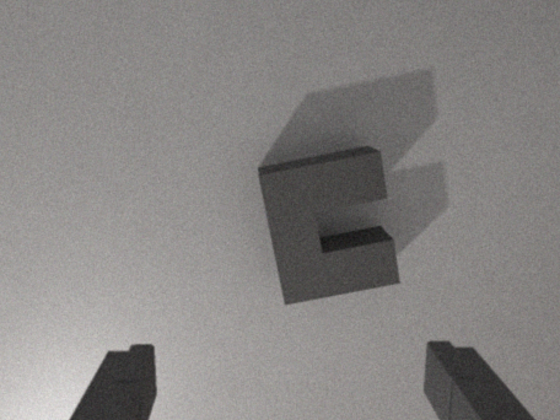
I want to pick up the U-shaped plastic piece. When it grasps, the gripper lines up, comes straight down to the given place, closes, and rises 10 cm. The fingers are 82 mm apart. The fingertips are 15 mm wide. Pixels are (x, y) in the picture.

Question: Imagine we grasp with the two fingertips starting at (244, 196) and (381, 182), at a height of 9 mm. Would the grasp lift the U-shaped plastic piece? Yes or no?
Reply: Yes
